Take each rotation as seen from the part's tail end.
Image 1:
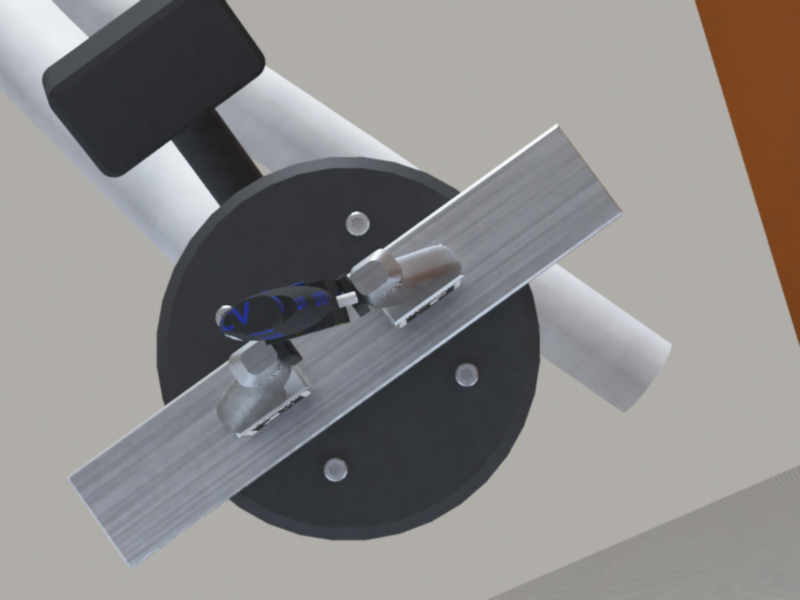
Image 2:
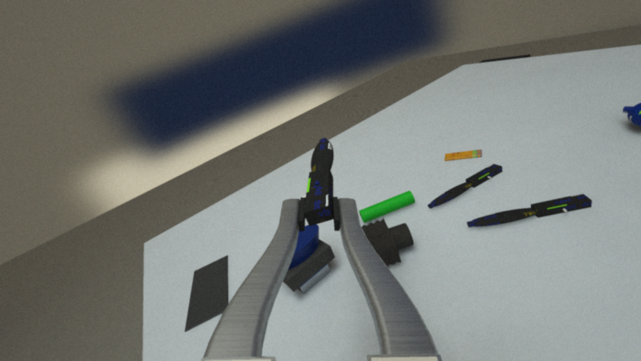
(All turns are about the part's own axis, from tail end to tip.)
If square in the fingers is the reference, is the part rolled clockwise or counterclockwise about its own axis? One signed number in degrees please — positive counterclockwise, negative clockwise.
19.7
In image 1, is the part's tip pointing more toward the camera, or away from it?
toward
